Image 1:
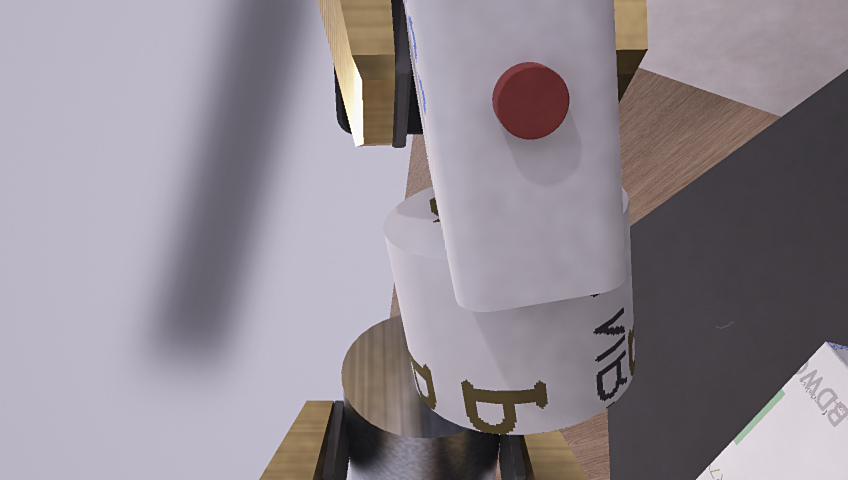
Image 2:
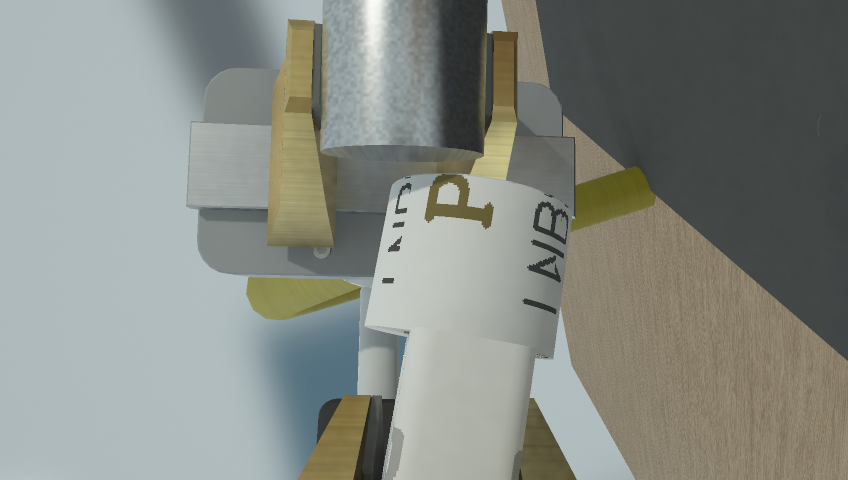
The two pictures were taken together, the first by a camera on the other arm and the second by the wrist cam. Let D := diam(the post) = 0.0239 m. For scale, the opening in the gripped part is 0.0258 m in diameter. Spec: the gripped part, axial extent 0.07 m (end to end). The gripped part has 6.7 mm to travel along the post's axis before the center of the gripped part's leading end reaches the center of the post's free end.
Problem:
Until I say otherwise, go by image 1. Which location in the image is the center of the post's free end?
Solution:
(424, 368)

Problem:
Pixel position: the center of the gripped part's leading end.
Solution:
(521, 361)

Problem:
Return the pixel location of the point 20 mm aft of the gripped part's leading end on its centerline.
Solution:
(503, 222)

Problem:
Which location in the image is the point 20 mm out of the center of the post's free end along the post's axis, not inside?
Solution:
(426, 258)

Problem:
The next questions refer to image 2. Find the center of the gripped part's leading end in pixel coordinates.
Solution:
(480, 203)

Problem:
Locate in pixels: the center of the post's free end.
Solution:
(402, 154)

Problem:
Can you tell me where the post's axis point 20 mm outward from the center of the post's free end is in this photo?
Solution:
(399, 290)

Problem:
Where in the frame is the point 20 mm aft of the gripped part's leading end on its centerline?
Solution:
(459, 329)

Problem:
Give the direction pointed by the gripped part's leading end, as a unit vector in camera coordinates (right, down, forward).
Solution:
[0.17, -0.97, 0.19]

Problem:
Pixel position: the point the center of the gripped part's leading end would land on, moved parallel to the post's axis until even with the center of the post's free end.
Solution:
(481, 160)

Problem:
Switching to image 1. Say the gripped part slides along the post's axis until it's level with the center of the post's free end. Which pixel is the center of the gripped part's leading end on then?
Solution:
(516, 395)

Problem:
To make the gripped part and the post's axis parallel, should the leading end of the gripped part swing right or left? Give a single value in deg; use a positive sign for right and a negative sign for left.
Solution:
-11.2

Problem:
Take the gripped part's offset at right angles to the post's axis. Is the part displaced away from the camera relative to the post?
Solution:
No

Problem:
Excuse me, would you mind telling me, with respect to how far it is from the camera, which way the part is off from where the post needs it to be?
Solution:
Too near the camera

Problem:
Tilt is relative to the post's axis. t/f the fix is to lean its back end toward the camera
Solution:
true

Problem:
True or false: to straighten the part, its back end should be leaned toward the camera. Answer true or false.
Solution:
true

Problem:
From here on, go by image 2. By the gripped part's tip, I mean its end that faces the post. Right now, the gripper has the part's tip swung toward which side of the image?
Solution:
Right

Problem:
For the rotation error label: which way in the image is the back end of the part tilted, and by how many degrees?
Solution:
Left, 8.4°
